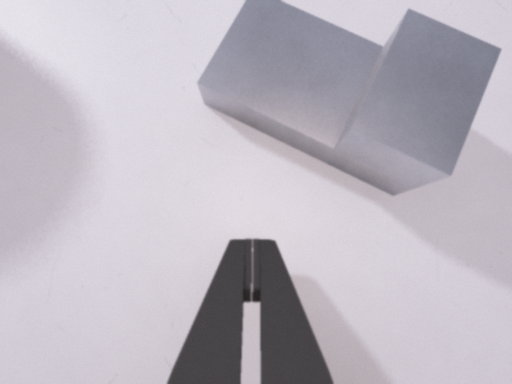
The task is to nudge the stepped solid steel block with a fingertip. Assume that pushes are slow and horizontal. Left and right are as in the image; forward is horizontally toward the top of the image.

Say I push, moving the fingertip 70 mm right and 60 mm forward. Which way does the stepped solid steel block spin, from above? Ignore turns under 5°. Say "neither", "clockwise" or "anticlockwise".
anticlockwise
